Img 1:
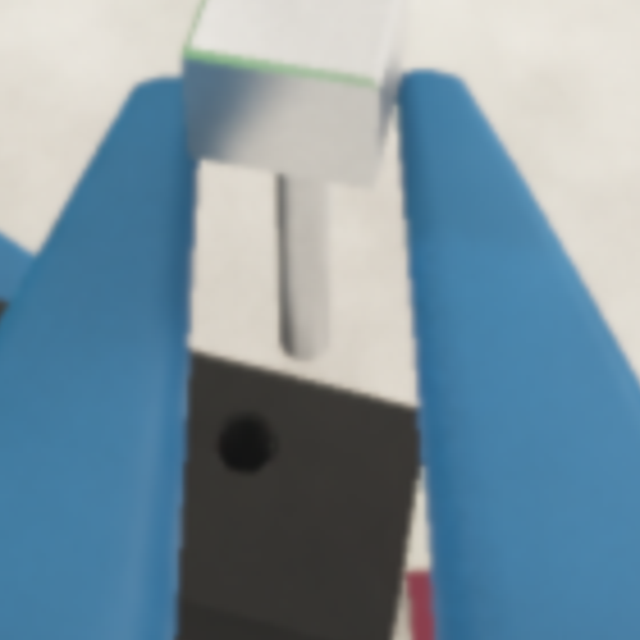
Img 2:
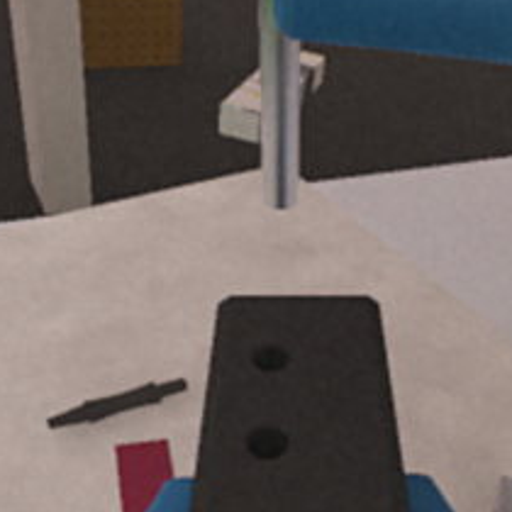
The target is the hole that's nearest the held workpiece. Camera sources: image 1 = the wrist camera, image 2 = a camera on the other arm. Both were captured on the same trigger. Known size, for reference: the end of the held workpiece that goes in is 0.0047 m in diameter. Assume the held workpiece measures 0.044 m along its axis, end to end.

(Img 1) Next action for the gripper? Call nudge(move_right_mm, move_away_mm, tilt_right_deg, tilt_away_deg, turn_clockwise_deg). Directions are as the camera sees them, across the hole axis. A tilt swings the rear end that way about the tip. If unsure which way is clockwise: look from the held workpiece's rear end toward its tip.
nudge(-3.7, 2.0, 6, 1, 0)
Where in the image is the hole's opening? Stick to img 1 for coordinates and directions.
(245, 443)
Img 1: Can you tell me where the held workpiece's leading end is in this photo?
(304, 337)
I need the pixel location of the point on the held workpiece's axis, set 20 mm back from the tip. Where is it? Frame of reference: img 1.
(303, 202)
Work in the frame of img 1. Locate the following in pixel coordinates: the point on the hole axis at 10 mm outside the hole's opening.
(254, 392)
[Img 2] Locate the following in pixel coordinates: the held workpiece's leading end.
(280, 199)
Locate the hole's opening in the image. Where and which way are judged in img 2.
(271, 357)
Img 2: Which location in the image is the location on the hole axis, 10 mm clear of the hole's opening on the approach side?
(269, 304)
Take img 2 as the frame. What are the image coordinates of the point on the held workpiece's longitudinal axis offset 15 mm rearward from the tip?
(280, 96)
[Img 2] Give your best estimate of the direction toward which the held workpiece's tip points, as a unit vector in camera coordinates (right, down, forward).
[-0.05, 0.71, 0.70]
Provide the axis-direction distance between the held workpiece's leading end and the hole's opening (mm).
24.8
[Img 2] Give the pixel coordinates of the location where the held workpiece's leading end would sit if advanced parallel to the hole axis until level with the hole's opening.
(283, 340)
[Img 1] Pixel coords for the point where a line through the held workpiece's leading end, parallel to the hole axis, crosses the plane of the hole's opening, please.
(278, 469)
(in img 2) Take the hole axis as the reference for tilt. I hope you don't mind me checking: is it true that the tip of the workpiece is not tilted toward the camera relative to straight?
Yes
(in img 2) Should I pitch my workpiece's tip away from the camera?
No.
